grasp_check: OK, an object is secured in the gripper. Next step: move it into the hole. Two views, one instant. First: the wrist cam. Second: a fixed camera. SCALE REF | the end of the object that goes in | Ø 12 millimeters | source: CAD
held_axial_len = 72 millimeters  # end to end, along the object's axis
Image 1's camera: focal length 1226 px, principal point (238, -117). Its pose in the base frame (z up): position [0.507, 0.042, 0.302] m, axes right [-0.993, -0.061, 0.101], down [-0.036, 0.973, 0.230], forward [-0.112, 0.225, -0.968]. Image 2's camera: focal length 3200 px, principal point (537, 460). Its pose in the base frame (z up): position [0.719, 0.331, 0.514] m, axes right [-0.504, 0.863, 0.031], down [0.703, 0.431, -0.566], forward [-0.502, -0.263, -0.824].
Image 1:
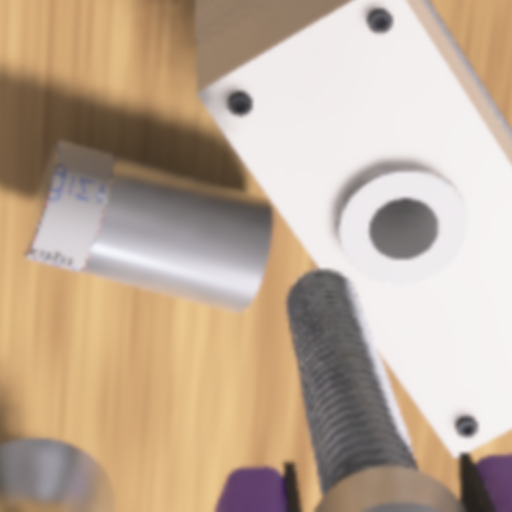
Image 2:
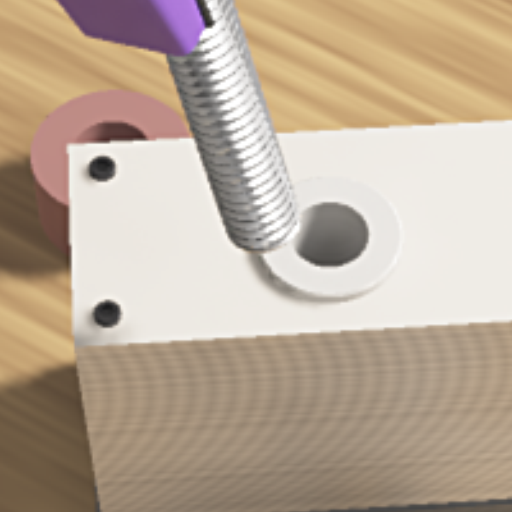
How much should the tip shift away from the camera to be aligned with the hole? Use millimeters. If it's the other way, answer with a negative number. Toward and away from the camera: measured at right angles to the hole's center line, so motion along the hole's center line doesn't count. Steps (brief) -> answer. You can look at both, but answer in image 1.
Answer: Image 1: tip at (321, 302), hole at (403, 229)
Image 2: tip at (264, 225), hole at (329, 234)
Let g be the gap along the axis, d the offset away from image 1's camera, and s the offset to the right in image 1
s ≈ -16.2 mm
In image 1 it looks 7.3 mm out along the axis: 0.54 g + 0.84 d + 0.05 s = 7.3
In image 2 it looks 1.6 mm out along the axis: 0.56 g - 0.24 d + 0.79 s = 1.6
Solving: g = 23.4 mm, d = -5.4 mm
Answer: 5.4
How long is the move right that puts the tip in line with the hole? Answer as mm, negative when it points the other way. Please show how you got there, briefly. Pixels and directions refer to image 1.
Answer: Tip at (321, 302), hole at (403, 229)
Gap along the axis ≈ 23.5 mm
Pushed straight in, it lands at (308, 223)
Its miss has a component of 91.3 px left
Scale that way ≈ 5.62 px/mm
Offset = 91.3 / 5.62 = 16.2 mm
Answer: 16.2
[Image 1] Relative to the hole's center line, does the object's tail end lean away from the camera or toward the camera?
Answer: Toward
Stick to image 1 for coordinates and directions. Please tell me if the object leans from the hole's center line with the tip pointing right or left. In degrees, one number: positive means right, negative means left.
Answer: -3
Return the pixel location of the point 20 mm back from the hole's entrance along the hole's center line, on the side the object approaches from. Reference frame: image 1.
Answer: (424, 295)
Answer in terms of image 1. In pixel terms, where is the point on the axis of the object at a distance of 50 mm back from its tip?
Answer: (368, 474)
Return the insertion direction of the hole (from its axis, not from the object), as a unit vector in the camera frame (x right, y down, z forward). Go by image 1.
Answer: [-0.03, -0.27, 0.96]
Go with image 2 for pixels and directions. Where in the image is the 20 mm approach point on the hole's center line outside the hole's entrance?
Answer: (327, 162)
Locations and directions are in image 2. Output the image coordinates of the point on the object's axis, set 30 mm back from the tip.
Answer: (220, 93)
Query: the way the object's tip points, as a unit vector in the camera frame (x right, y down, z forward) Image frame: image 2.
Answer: [0.14, 0.58, 0.80]
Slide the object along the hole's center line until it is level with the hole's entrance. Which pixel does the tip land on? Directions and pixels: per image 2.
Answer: (269, 309)
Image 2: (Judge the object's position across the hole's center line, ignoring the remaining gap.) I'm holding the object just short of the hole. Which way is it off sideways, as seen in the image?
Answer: Left.
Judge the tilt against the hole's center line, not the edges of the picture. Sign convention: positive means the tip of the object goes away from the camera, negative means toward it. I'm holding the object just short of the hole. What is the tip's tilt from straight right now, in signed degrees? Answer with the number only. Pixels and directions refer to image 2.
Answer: -7
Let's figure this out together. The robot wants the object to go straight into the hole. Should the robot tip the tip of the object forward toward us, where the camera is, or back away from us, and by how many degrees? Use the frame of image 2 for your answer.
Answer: Back away from us, 7 degrees.
